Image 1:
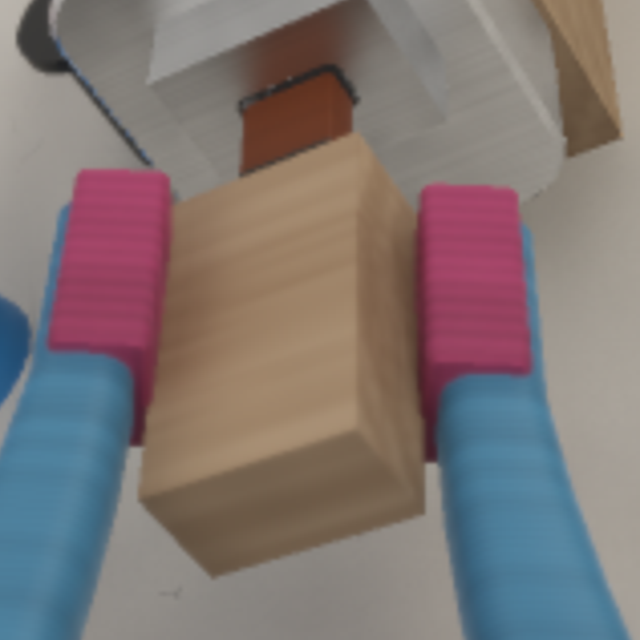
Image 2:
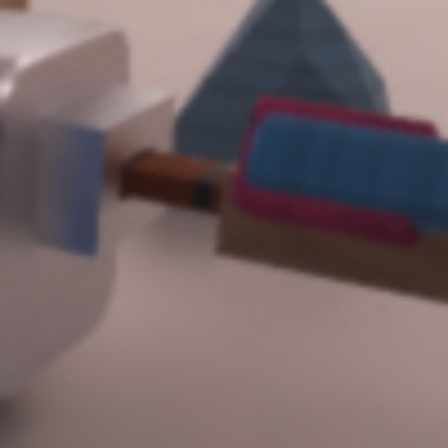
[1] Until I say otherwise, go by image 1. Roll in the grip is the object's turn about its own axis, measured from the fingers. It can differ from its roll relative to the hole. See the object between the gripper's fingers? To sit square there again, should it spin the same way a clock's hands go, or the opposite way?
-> It should spin the same way as a clock's hands, by 31°.

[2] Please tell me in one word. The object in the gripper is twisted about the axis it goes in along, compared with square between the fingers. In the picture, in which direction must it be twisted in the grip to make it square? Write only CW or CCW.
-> CW
